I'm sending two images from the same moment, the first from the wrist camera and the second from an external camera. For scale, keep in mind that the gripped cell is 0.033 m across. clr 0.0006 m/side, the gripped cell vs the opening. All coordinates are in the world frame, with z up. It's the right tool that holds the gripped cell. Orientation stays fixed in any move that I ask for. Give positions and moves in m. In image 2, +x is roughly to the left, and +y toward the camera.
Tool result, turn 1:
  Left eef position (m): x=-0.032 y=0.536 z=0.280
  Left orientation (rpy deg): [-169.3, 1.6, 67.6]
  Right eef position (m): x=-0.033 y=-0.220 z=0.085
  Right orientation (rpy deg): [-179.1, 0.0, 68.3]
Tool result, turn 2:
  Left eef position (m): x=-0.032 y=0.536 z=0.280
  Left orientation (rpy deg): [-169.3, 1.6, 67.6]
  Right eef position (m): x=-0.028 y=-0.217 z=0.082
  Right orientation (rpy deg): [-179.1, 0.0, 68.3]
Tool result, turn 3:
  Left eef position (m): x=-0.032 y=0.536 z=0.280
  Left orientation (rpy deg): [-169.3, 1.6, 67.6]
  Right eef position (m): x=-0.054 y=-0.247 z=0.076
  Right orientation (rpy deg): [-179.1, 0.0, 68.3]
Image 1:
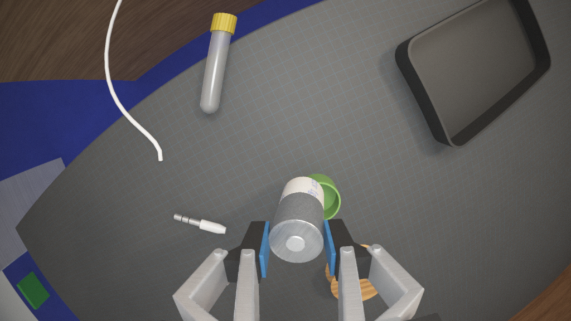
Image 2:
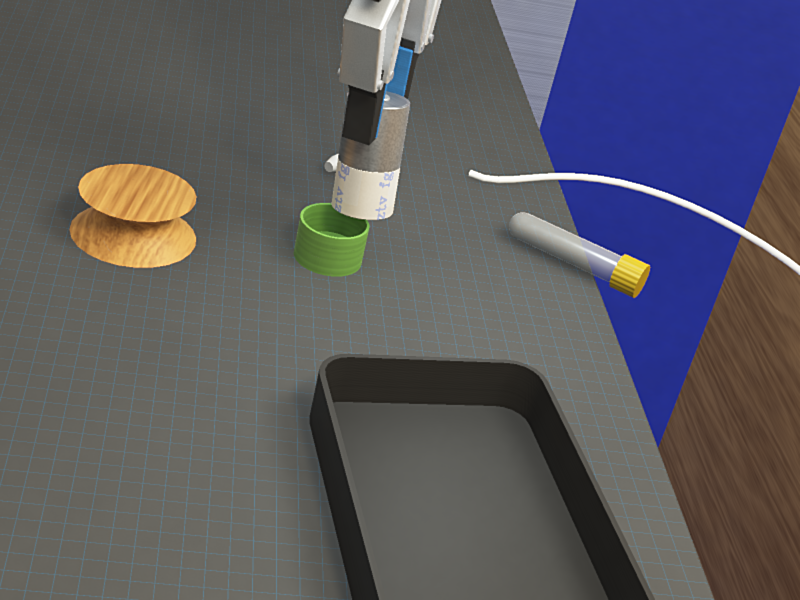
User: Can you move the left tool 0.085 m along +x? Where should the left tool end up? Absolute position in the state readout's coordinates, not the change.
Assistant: x=0.053 y=0.536 z=0.280

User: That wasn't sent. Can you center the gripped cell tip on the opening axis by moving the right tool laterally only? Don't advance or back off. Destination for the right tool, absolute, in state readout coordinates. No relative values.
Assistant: x=-0.040 y=-0.238 z=0.076

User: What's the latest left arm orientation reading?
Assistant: [-169.3, 1.6, 67.6]
